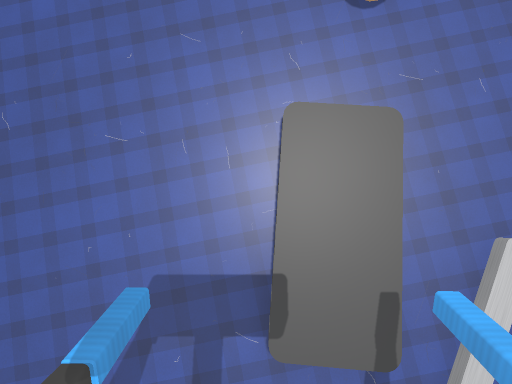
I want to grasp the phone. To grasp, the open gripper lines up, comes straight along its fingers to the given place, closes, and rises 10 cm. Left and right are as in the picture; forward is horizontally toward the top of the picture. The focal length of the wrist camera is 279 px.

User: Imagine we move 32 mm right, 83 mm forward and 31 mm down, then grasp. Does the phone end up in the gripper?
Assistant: No.

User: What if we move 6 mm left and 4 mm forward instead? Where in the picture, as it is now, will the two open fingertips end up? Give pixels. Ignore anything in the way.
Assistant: [134, 285] and [415, 289]

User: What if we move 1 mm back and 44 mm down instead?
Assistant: [182, 279] and [384, 282]

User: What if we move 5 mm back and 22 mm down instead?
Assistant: [168, 298] and [405, 301]

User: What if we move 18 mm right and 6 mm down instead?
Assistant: [198, 294] and [468, 297]

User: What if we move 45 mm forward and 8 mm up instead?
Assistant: [148, 180] and [435, 181]

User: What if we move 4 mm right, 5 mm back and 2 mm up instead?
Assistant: [158, 312] and [448, 316]

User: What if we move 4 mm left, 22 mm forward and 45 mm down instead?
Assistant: [177, 238] and [373, 239]
